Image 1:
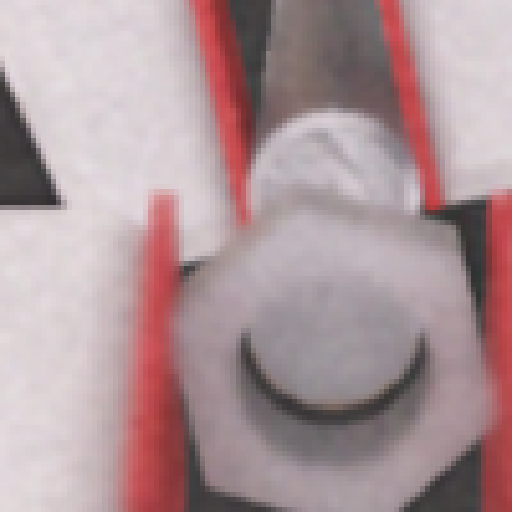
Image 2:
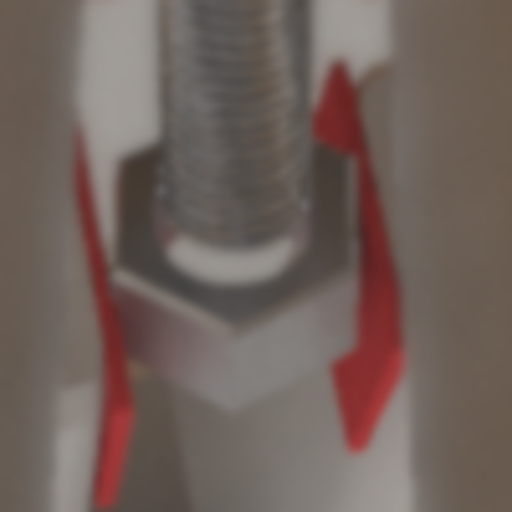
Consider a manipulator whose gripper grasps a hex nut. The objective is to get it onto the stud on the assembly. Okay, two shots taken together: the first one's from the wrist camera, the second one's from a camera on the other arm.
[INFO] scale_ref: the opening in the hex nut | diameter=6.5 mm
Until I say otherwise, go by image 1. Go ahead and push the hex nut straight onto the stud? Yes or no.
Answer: Yes. It's lined up and straight, so push it straight on.
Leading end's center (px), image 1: (333, 335)
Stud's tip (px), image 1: (333, 325)
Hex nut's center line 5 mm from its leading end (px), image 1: (333, 371)
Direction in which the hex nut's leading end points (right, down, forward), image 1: [-0.04, -0.14, 0.99]
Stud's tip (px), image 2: (235, 196)
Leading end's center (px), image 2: (234, 211)
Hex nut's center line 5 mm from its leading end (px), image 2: (234, 287)
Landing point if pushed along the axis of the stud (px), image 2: (234, 194)
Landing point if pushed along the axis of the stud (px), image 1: (333, 327)
